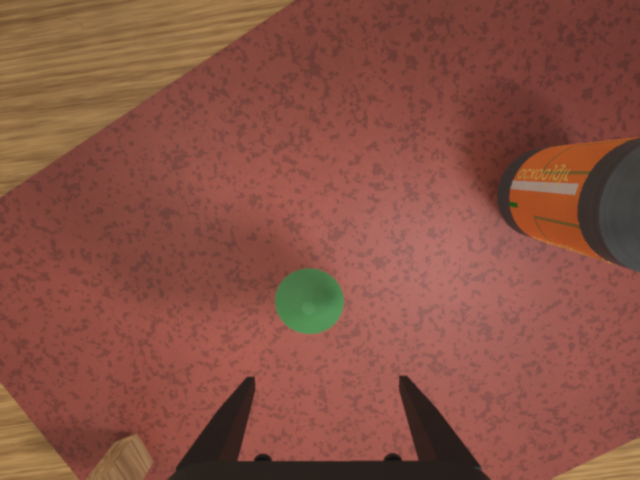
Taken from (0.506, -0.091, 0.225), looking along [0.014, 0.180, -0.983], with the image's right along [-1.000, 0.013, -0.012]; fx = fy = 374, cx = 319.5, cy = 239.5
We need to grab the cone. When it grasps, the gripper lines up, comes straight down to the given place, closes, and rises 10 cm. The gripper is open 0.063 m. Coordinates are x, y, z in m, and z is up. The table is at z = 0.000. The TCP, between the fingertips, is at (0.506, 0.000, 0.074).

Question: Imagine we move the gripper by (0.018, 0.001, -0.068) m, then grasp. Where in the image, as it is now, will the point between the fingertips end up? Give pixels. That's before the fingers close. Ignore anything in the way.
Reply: (297, 323)

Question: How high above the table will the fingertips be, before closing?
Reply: 0.006 m

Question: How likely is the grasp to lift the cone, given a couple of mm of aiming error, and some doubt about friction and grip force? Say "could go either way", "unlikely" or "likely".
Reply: unlikely

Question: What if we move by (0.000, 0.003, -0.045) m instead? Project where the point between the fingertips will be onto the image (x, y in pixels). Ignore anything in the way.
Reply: (326, 341)

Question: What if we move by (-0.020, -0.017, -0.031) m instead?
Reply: (365, 318)

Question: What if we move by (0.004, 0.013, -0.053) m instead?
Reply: (319, 353)

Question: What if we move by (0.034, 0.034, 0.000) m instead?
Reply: (253, 451)

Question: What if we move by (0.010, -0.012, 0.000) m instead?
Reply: (303, 357)

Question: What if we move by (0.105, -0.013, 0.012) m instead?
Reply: (66, 371)
